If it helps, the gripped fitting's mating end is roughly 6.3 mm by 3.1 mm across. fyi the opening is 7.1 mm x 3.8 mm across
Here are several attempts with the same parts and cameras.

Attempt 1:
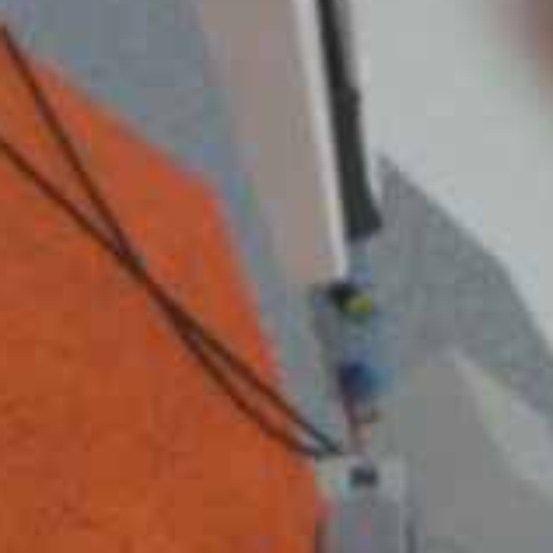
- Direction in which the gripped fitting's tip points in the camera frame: [0.18, 0.88, 0.44]

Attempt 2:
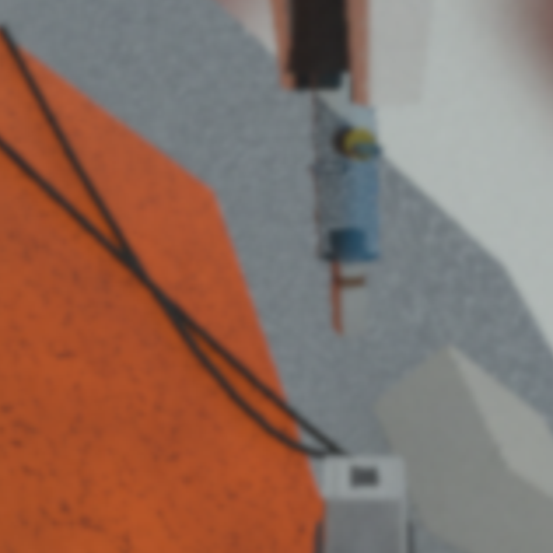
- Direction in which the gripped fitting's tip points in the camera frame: [0.02, 0.94, 0.35]

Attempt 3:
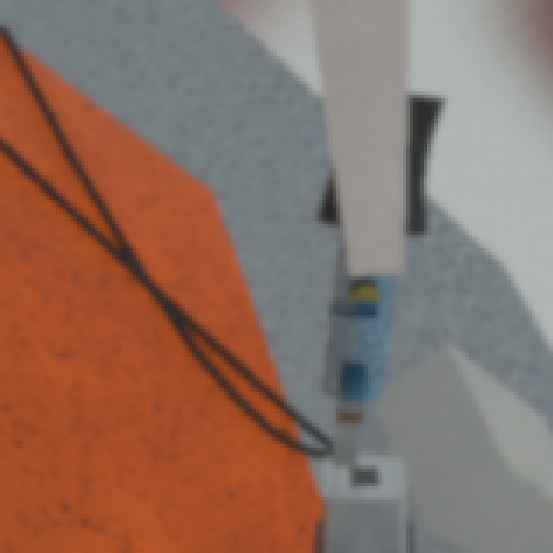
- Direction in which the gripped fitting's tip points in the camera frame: [-0.12, 0.93, 0.36]

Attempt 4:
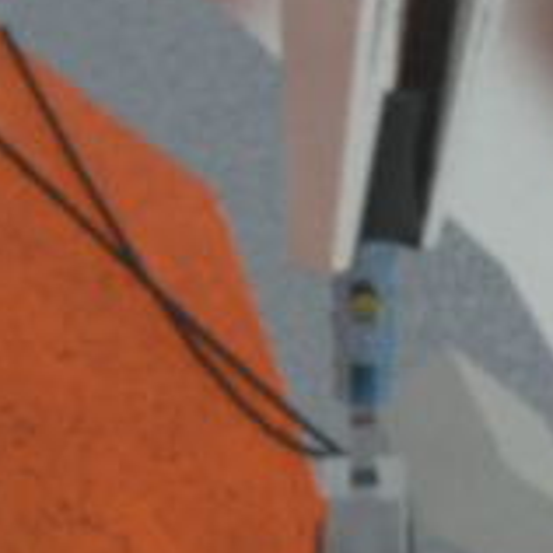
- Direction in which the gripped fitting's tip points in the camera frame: [0.00, 0.90, 0.43]

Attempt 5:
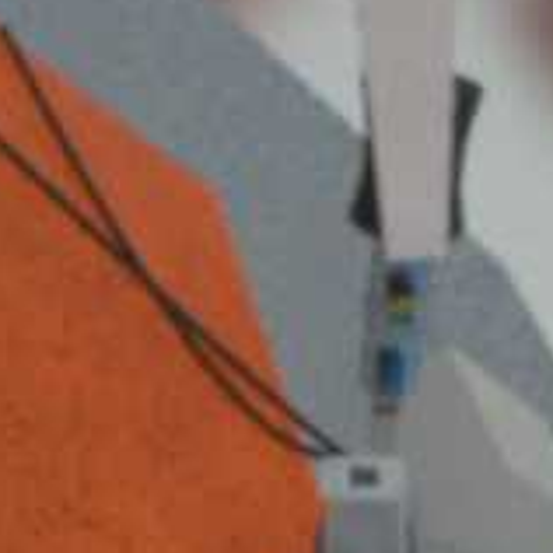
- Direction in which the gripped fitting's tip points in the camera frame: [-0.09, 0.83, 0.55]

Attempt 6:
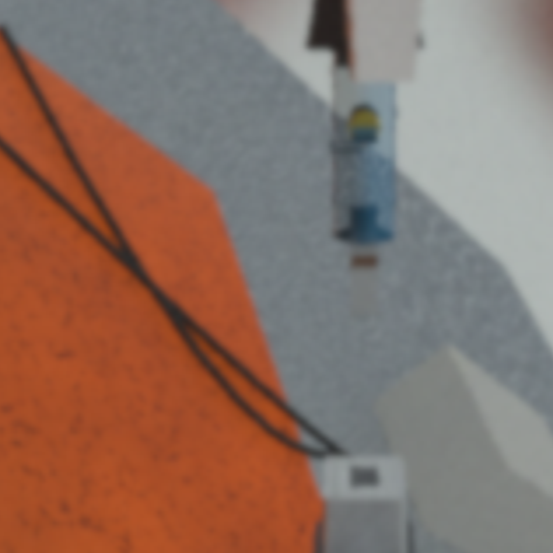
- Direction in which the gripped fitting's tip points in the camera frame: [0.00, 0.91, 0.42]

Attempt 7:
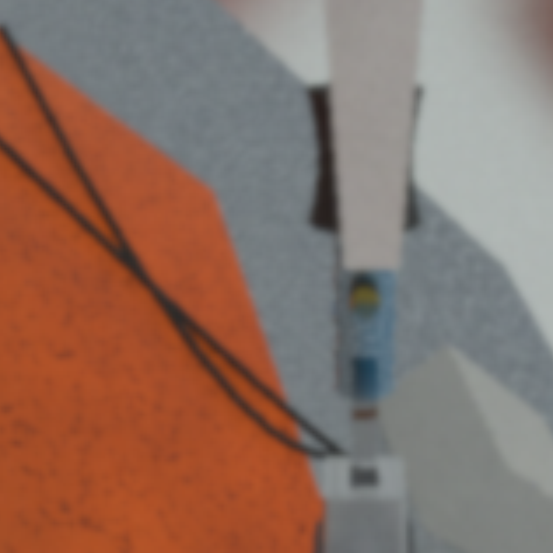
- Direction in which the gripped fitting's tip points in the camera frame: [0.00, 0.91, 0.42]

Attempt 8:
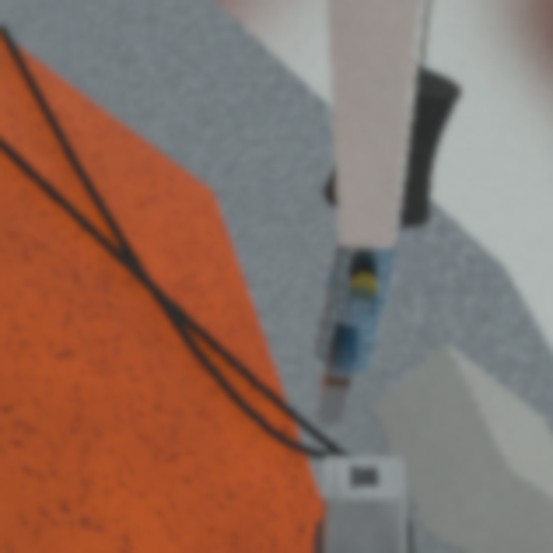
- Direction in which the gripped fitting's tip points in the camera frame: [-0.21, 0.82, 0.54]
